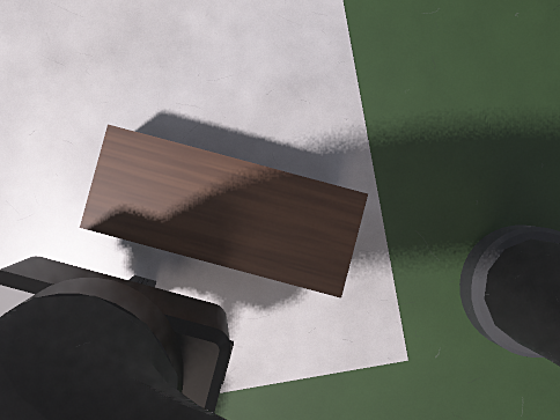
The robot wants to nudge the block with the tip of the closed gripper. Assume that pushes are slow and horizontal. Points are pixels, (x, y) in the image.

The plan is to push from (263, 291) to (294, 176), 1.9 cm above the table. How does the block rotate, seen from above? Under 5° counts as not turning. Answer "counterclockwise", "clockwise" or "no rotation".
counterclockwise
